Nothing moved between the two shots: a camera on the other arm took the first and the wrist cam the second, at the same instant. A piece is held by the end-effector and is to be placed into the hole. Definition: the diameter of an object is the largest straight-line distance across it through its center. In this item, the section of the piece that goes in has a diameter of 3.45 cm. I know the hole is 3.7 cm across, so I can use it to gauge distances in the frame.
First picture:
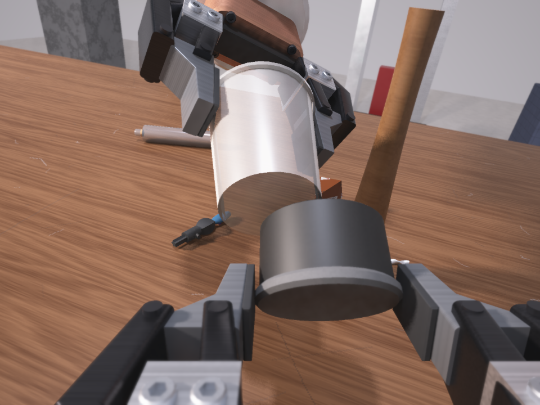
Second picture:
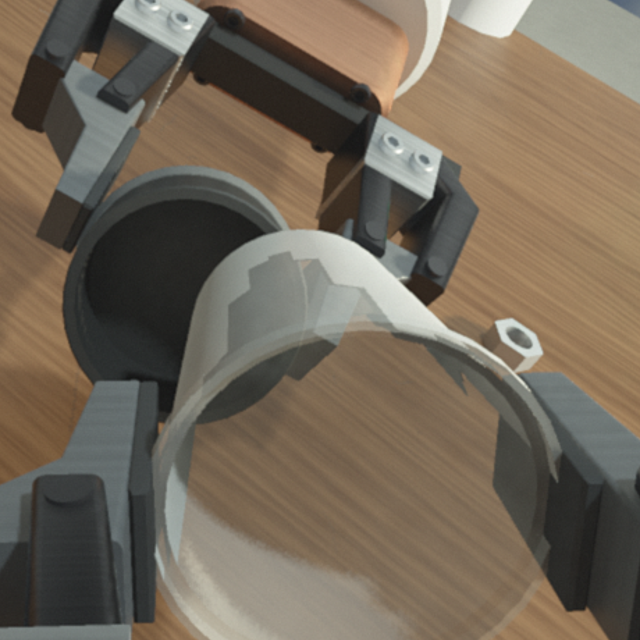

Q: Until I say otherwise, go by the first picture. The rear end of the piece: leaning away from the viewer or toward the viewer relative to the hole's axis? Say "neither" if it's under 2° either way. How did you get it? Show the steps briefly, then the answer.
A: Leading end at (270, 207)
50 mm back along its center line: (260, 112)
If it were straight, that would be at (270, 100)
The difference has a component of 10.3 px away from the viewer
At about 1.83 px/mm, that's 10.3 / 1.83 = 5.6 mm
Its rear end leans asin(5.6 / 50) = 6° that way, so its leading end points toward the viewer
Answer: Away

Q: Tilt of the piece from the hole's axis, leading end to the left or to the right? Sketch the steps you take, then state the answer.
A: Leading end at (270, 207)
50 mm back along its center line: (260, 112)
If it were straight, that would be at (270, 100)
The difference has a component of 11.4 px to the left
At about 2.43 px/mm, that's 11.4 / 2.43 = 4.7 mm
Its rear end leans asin(4.7 / 50) = 5° that way, so its leading end points to the right
Answer: Right

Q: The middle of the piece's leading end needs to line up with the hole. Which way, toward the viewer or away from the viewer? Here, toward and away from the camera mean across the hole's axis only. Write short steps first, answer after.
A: The first picture: leading end at (270, 207), hole at (320, 229)
The second picture: leading end at (297, 330), hole at (185, 308)
Let g be the gap along the axis, d the offset away from the first picture's camera, and s the offset to the right in the first picture
s ≈ -16.6 mm
In the first picture it looks 8.5 mm out along the axis: 0.9 g - 0.44 d - 0.03 s = 8.5
In the second picture it looks 2.6 mm out along the axis: 0.24 g + 0.83 d - 0.5 s = 2.6
Solving: g = 4.8 mm, d = -8.3 mm
Answer: Away
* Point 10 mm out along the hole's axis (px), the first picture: (318, 204)
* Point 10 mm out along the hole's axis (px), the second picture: (184, 323)
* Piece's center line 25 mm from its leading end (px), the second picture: (320, 405)
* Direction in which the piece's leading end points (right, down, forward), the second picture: [-0.03, -0.28, 0.96]
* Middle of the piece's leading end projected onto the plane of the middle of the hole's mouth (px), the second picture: (294, 323)
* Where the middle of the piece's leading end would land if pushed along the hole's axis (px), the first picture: (270, 220)
